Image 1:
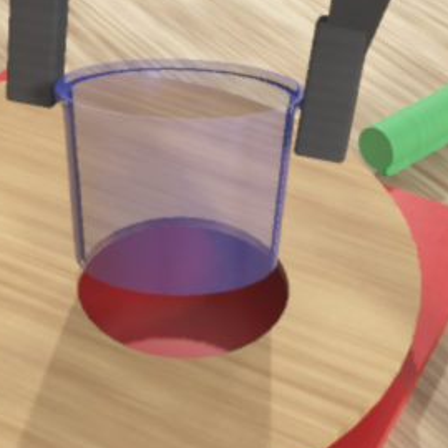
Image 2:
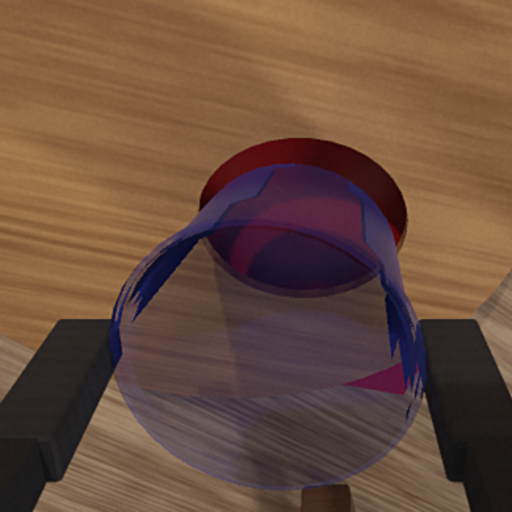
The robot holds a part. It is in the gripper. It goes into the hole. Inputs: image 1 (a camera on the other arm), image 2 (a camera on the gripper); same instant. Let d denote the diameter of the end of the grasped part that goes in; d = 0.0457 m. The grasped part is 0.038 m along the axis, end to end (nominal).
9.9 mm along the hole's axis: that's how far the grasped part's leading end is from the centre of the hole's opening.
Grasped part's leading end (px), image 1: (176, 253)
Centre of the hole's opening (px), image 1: (183, 282)
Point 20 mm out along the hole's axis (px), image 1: (186, 214)
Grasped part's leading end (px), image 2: (294, 260)
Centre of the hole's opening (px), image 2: (302, 226)
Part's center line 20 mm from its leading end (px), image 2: (280, 308)
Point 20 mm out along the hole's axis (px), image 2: (298, 289)
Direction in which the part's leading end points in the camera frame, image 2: [0.10, -0.33, 0.94]
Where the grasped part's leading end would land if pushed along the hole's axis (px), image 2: (296, 231)
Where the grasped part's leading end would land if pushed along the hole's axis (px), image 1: (175, 286)
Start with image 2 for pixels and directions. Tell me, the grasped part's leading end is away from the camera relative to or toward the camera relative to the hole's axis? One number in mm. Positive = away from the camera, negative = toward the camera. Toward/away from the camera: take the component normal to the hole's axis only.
1.7
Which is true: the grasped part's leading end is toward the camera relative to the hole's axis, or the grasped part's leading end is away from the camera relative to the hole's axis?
Away
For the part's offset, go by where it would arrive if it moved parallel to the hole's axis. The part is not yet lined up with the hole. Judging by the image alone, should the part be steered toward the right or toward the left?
Toward the right
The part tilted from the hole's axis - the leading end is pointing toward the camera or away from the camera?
Away
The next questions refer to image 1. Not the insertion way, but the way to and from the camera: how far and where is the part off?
1.2 mm too close to the camera
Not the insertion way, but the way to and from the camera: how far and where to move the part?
1.2 mm farther from the camera
